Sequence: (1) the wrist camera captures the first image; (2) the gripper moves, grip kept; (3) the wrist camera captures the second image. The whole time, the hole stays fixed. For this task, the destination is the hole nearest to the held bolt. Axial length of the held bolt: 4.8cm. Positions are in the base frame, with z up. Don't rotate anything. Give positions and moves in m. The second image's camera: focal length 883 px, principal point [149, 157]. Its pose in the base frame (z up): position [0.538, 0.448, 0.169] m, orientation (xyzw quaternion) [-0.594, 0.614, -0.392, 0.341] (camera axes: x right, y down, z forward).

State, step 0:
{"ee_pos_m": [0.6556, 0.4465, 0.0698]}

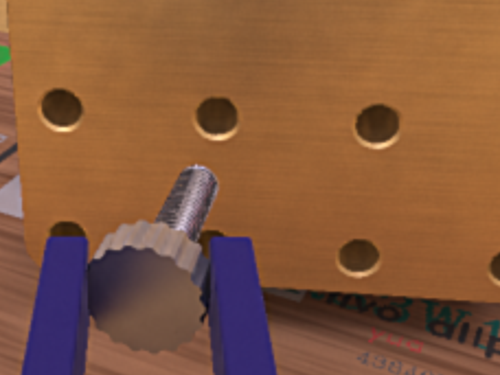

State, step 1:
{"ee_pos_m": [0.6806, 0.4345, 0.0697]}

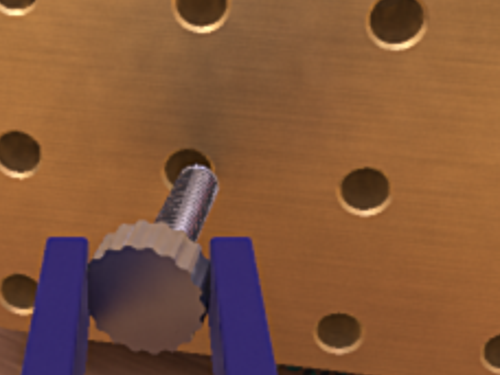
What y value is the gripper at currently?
0.4345 m
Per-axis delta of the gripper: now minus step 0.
[0.0250, -0.0120, -0.0001]
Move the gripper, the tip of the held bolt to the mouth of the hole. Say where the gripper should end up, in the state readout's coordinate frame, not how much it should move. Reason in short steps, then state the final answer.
Now at [0.6806, 0.4345, 0.0697]
Move by [0.0055, 0.0020, -0.0001]
x: 0.6806 + 0.0055 = 0.6861
y: 0.4345 + 0.0020 = 0.4365
z: 0.0697 - 0.0001 = 0.0696
=> [0.6861, 0.4365, 0.0696]
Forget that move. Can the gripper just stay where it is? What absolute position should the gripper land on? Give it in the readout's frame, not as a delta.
[0.6806, 0.4345, 0.0697]
